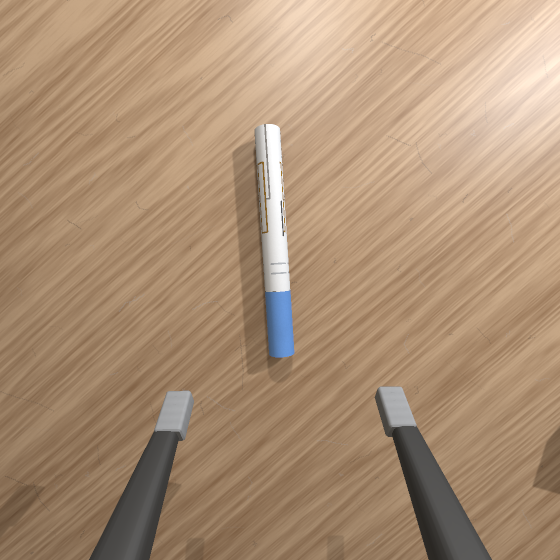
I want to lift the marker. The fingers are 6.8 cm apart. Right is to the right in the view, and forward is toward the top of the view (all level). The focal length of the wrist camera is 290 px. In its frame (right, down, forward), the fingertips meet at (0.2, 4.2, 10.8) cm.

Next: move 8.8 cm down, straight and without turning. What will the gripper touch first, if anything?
The table

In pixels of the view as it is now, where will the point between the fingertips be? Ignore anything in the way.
(282, 338)

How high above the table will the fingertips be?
-0.4 cm

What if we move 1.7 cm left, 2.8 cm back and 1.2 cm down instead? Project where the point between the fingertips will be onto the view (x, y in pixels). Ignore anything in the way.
(243, 447)

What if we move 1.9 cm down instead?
(283, 375)

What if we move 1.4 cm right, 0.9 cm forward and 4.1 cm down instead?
(309, 341)

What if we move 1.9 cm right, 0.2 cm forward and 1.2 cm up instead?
(341, 404)

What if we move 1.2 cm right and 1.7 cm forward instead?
(317, 349)

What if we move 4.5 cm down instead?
(283, 357)

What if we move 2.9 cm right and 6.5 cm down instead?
(331, 347)
